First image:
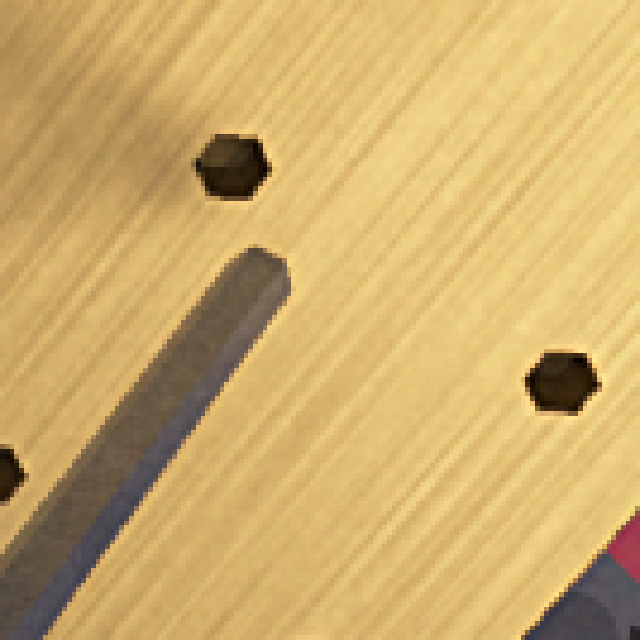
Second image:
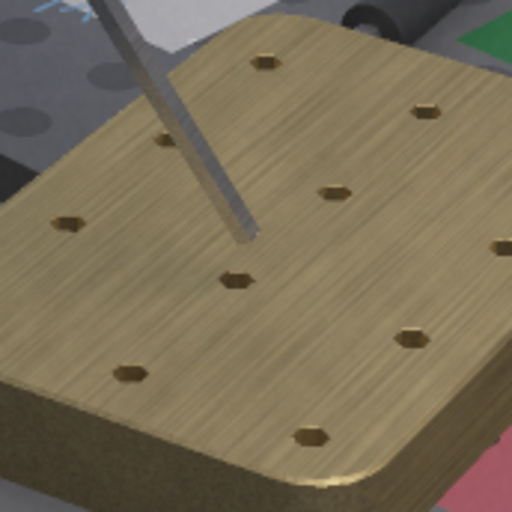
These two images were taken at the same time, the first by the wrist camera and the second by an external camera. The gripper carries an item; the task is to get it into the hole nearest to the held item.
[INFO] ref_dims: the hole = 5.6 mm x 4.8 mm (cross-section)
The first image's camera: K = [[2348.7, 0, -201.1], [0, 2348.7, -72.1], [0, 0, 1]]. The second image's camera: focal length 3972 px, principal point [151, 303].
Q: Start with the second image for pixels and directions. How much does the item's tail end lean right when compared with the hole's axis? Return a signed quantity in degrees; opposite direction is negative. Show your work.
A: Leading end at [247, 235]
30 mm back along its center line: [160, 93]
If it were straight, that would be at [255, 58]
The difference has a component of 93.2 px left
At about 6.9 px/mm, that's 93.2 / 6.9 = 13.5 mm
Its tail end leans asin(13.5 / 30) = 27° that way, so its leading end points right
Final answer: -27

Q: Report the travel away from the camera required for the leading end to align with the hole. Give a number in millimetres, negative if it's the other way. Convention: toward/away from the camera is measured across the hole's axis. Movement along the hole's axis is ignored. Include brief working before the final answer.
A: The second image: leading end at [247, 235], hole at [236, 279]
The first image: leading end at [263, 273], hole at [233, 167]
Let g be the gap along the axis, d the offset away from the second image's camera, and s the offset to the right in the second image
s ≈ 1.4 mm
In the second image it looks 6.7 mm out along the axis: 0.85 g + 0.53 d = 6.7
In the first image it looks 7.5 mm out along the axis: 0.41 g - 0.84 d + 0.36 s = 7.5
Solving: g = 10.0 mm, d = -3.4 mm
Final answer: 3.4

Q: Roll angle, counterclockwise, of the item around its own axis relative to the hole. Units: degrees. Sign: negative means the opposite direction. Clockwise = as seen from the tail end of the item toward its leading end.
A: -12

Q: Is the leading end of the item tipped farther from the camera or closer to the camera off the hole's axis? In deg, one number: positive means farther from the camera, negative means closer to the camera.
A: 10

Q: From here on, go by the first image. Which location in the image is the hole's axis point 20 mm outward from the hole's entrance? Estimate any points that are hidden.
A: [269, 289]

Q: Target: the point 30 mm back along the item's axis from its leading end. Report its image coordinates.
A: [79, 518]

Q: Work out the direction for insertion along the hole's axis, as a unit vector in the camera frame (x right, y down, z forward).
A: [0.06, -0.30, 0.95]

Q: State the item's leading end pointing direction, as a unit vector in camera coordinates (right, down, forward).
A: [0.51, -0.37, 0.77]

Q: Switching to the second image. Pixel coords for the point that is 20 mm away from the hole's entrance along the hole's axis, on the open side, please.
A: [241, 165]

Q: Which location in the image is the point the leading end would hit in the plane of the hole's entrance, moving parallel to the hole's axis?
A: [245, 291]

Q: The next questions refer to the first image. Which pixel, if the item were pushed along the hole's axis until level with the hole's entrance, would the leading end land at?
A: [245, 213]
